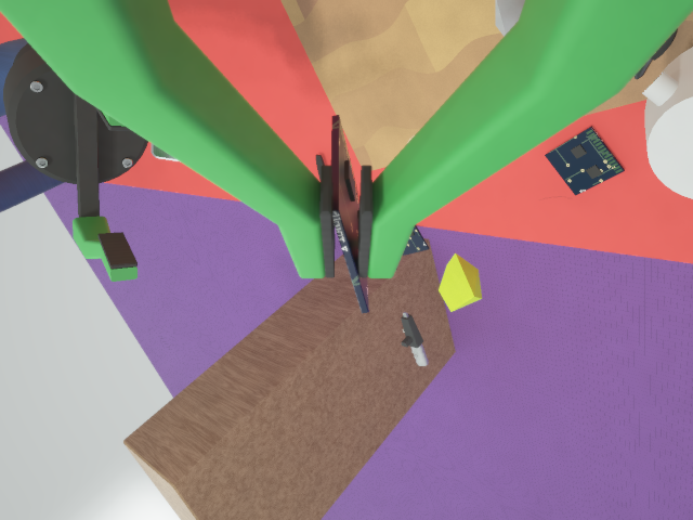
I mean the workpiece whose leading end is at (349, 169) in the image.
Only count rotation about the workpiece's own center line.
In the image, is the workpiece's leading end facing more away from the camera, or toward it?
Away
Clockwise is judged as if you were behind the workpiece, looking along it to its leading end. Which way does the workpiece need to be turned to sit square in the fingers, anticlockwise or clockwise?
Clockwise
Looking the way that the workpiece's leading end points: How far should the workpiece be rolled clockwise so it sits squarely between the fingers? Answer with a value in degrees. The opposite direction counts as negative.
+12
